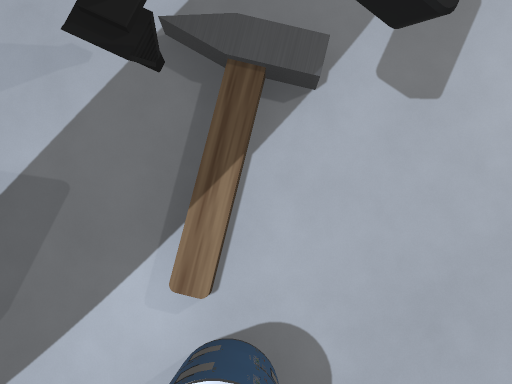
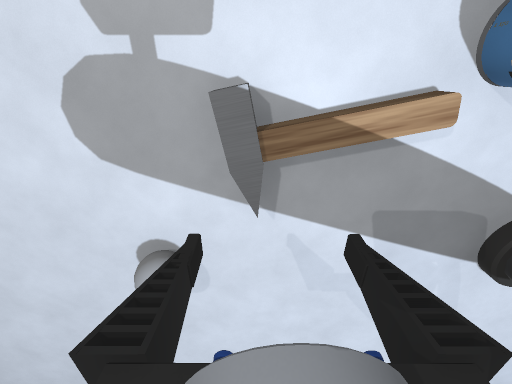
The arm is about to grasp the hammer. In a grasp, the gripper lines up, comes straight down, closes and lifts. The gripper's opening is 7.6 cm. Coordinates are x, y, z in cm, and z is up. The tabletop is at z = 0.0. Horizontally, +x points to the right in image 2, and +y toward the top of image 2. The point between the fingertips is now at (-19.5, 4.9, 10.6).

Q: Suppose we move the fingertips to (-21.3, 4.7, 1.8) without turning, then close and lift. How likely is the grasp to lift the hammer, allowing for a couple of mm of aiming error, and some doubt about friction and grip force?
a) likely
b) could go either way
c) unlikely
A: b
